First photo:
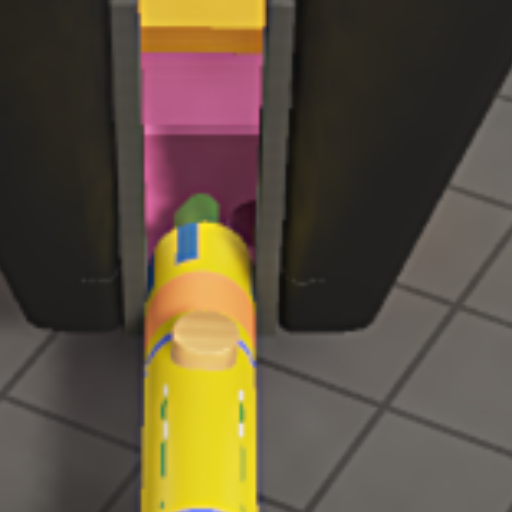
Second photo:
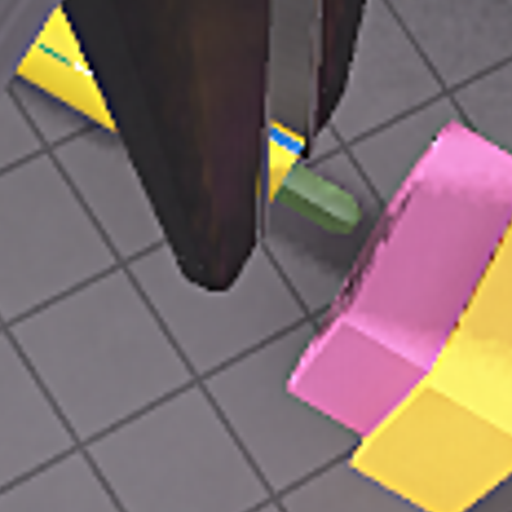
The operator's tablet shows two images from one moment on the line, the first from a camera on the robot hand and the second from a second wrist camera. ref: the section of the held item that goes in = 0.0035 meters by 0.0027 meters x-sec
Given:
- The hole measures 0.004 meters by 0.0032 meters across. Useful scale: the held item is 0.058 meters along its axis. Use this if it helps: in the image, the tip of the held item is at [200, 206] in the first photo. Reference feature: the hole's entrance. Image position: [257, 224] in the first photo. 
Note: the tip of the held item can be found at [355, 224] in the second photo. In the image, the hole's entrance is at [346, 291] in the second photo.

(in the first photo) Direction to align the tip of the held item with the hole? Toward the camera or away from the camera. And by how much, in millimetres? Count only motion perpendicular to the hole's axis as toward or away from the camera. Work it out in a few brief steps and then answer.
The first photo: leading end at [200, 206], hole at [257, 224]
The second photo: leading end at [355, 224], hole at [346, 291]
Let g be the gap along the axis, d the offset away from the first photo's camera, and s the offset to the right in the first photo
s ≈ -3.8 mm
In the first photo it looks -1.2 mm out along the axis: 0.63 g + 0.78 d + 0.01 s = -1.2
In the second photo it looks 2.1 mm out along the axis: 1.0 g + 0.05 d - 0.03 s = 2.1
Solving: g = 2.1 mm, d = -3.2 mm
Answer: away, 3.2 mm
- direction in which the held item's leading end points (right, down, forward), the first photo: [0.01, -0.80, 0.61]
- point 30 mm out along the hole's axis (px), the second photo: [22, 96]
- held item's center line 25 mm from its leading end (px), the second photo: [83, 60]
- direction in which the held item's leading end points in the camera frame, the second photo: [0.86, 0.50, 0.09]
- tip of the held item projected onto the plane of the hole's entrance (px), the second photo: [378, 238]
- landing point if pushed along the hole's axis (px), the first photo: [201, 185]
